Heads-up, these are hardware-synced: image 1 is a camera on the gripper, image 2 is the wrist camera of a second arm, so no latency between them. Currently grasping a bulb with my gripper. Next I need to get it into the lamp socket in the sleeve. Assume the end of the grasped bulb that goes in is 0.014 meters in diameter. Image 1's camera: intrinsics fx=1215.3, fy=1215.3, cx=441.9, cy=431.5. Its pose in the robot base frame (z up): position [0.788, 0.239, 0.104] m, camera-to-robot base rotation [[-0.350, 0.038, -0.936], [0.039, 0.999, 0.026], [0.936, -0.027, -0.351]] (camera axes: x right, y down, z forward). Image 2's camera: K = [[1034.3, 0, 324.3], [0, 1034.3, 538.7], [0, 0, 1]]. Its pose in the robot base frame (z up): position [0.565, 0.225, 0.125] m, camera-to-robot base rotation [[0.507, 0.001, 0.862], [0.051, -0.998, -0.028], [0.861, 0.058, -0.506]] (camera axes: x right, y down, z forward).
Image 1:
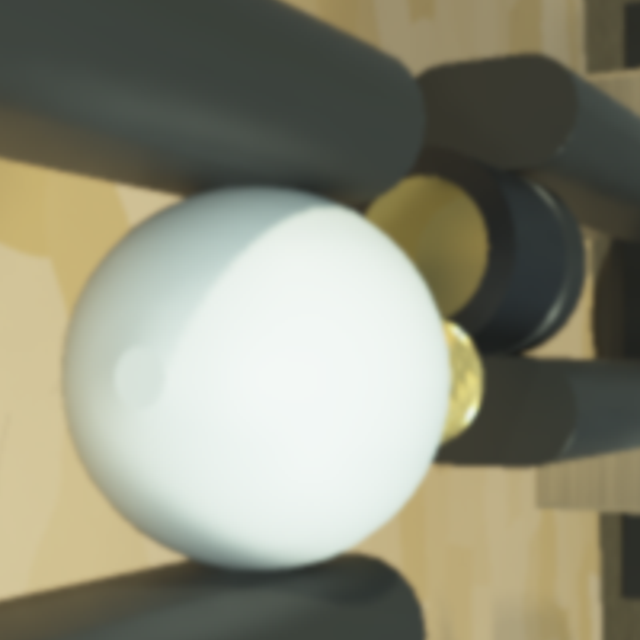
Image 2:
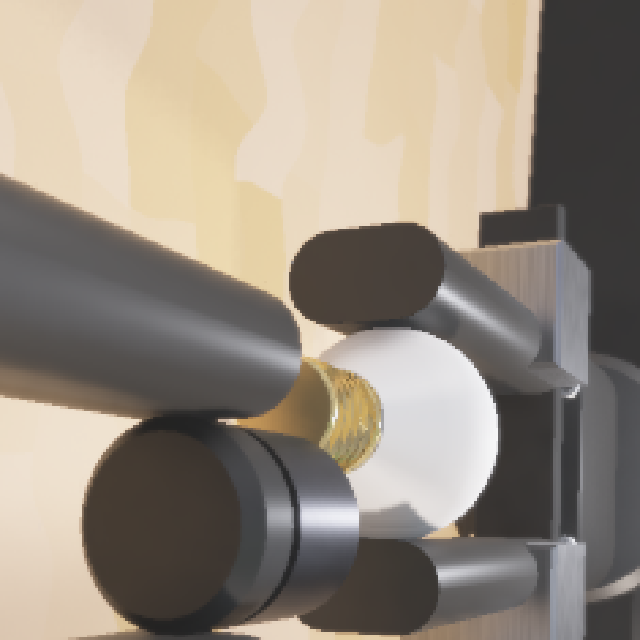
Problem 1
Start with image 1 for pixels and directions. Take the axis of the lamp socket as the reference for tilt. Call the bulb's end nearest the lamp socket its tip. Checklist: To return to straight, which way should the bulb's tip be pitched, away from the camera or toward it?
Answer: The tip should be pitched 2° toward the camera.
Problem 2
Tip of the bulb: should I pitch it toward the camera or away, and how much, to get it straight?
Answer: Toward, 2°
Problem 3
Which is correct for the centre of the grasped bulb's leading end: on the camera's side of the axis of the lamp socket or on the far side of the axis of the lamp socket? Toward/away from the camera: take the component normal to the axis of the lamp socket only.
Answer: Camera's side
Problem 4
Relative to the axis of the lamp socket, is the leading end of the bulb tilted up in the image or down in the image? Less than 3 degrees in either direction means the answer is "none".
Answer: none
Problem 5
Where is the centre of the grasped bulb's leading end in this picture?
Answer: (424, 381)
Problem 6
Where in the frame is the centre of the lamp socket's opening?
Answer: (420, 250)
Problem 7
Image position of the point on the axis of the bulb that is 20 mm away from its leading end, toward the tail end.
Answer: (331, 380)
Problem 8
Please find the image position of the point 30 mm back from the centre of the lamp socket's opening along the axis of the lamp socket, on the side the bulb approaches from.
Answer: (258, 217)
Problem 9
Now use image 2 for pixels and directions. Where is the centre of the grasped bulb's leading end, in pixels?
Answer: (282, 410)
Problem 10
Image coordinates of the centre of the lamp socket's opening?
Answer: (274, 526)
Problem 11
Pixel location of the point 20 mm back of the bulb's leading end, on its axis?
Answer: (354, 427)
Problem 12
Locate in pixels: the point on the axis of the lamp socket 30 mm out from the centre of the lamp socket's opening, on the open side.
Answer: (372, 528)
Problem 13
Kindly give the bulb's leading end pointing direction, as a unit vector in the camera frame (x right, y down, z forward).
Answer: [-0.45, 0.00, -0.89]
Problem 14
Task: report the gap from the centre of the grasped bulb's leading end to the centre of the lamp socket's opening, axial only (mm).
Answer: 0
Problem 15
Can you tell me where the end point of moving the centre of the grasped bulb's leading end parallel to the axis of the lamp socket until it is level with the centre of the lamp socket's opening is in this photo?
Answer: (281, 410)
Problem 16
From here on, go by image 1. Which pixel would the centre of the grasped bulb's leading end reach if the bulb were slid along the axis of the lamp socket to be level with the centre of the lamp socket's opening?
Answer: (425, 381)
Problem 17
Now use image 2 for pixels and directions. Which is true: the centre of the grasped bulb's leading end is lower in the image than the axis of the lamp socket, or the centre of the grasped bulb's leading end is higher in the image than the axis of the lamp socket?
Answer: Higher
